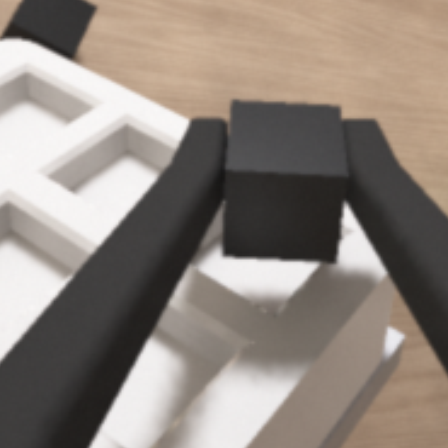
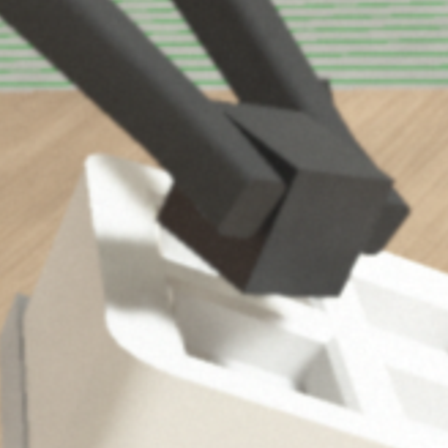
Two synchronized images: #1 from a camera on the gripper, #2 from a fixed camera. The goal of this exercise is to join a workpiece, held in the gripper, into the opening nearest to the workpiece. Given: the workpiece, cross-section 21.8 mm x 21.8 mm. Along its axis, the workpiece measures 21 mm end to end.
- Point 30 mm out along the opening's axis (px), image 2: (340, 172)
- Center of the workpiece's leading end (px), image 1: (279, 220)
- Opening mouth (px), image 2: (262, 343)
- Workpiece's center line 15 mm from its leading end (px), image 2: (286, 174)
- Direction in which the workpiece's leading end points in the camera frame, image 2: [-0.42, 0.83, 0.36]
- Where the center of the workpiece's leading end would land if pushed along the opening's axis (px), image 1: (275, 260)
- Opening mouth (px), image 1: (258, 238)
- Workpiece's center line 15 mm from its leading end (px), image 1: (284, 160)
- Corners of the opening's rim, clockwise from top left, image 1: (167, 245), (245, 179), (345, 231), (273, 308)
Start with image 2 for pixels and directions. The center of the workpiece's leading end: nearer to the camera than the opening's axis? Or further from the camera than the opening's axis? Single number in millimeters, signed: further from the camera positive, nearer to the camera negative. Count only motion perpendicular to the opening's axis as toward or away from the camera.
1.0
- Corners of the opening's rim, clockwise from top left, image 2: (174, 280), (328, 333), (354, 408), (190, 353)
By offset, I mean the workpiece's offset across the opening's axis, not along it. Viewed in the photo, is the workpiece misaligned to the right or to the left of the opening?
Left
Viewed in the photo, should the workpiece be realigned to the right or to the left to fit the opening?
Right
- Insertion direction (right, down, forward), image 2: [-0.42, 0.83, 0.36]
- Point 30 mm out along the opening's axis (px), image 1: (265, 122)
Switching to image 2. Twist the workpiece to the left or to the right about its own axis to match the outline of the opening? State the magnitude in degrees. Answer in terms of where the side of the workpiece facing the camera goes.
34.8° left
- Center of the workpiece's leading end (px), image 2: (248, 261)
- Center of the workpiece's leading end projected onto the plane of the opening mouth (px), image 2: (221, 321)
